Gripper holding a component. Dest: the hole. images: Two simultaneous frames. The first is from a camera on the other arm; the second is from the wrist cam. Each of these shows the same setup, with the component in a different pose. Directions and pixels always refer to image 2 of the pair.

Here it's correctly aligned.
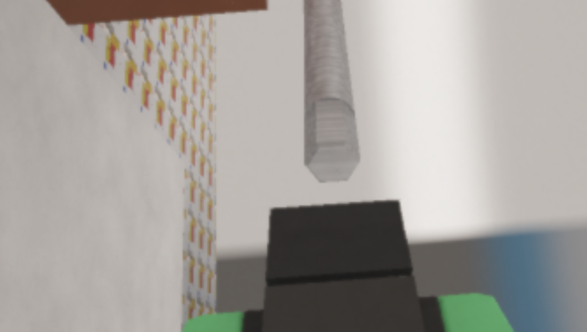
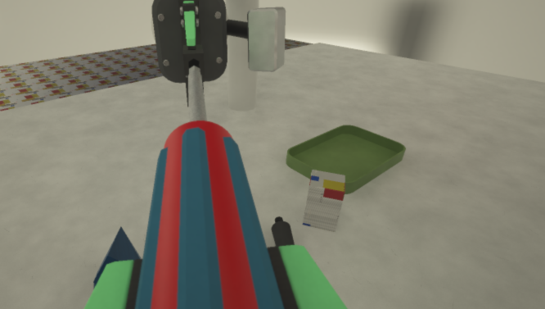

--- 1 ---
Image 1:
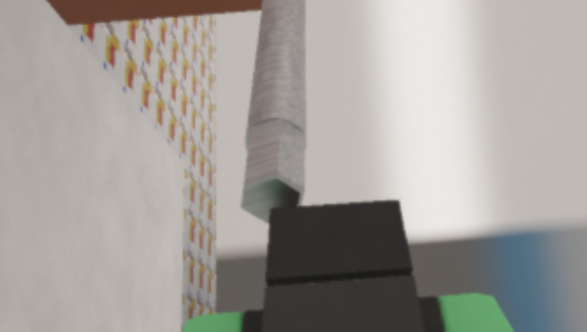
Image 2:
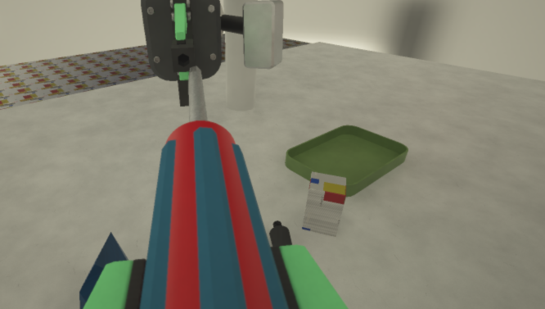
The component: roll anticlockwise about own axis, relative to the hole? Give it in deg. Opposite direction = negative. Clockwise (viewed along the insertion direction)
-16

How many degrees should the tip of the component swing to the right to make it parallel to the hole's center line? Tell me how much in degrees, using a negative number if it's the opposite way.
0

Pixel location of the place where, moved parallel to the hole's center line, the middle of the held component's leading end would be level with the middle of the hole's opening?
(194, 71)
